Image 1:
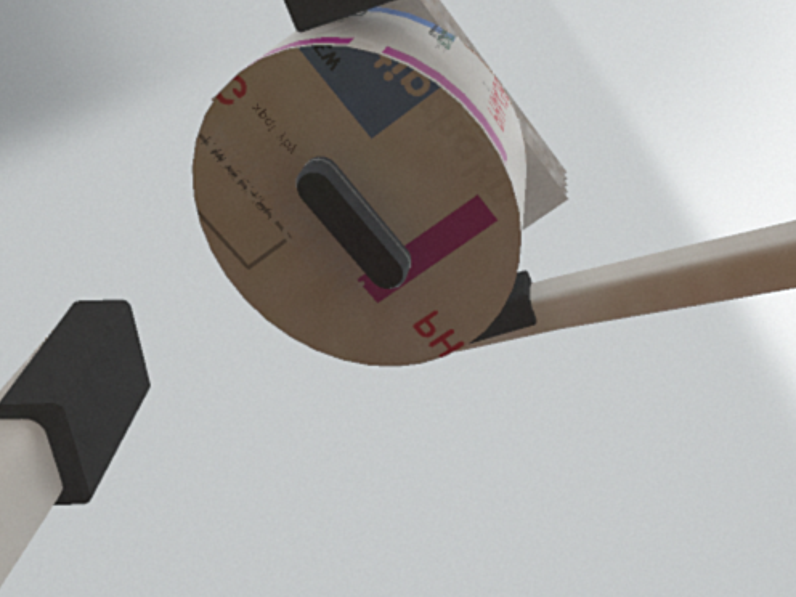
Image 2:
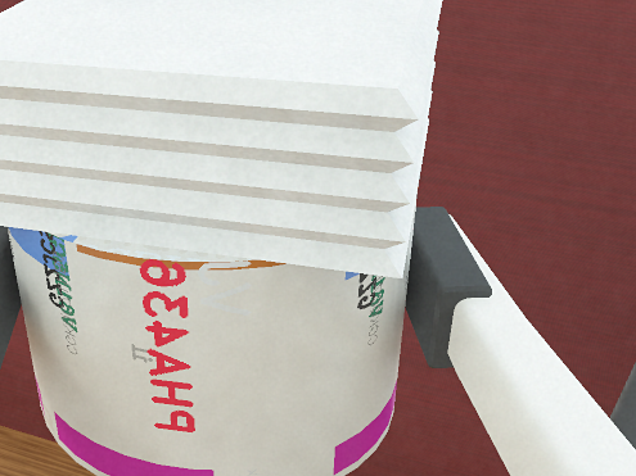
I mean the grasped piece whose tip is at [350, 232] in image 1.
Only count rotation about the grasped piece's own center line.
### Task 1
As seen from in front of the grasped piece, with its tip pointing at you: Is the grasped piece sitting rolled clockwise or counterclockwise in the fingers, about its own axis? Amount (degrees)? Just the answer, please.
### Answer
18 degrees counterclockwise
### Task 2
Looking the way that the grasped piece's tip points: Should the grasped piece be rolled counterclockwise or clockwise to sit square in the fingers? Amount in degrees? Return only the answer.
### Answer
18 degrees counterclockwise
